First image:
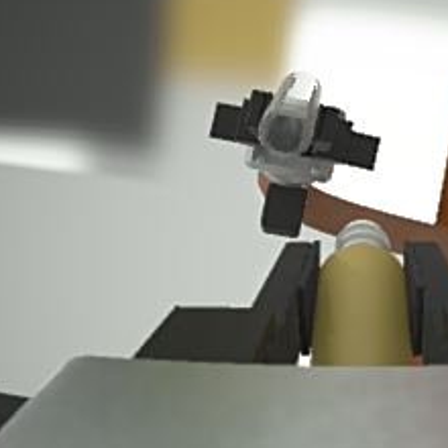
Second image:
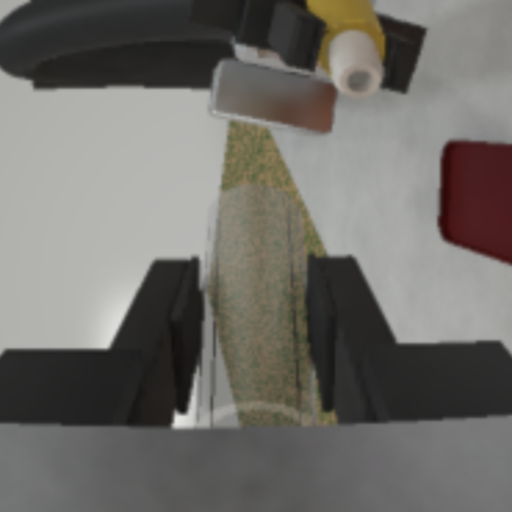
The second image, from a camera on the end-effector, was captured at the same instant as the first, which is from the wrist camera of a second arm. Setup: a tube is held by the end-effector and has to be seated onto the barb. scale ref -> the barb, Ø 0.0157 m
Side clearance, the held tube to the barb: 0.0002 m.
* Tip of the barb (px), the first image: [362, 237]
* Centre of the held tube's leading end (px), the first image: [284, 134]
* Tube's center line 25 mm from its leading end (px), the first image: [293, 111]
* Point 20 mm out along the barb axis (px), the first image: [362, 202]
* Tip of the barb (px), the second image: [359, 81]
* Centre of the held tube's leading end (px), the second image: [253, 219]
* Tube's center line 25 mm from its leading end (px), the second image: [254, 305]
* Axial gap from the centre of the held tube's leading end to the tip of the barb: 59.4 mm
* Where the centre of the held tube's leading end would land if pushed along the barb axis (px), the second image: [252, 81]
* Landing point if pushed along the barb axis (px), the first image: [255, 215]
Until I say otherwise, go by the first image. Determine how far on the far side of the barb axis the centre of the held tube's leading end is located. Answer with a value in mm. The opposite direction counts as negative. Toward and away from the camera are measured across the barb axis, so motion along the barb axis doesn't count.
-1.3
